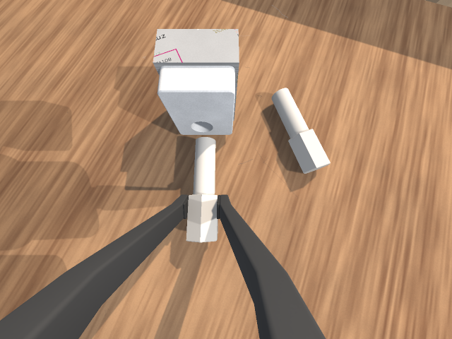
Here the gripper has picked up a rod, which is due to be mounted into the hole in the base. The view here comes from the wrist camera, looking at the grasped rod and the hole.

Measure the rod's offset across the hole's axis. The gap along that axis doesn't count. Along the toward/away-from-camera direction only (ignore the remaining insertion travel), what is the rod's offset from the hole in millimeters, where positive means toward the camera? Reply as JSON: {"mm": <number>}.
{"mm": -3}
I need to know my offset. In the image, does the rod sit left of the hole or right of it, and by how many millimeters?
Right of it, 3 mm
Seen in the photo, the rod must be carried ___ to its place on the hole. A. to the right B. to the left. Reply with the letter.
B
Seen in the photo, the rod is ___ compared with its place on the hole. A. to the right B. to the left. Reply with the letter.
A
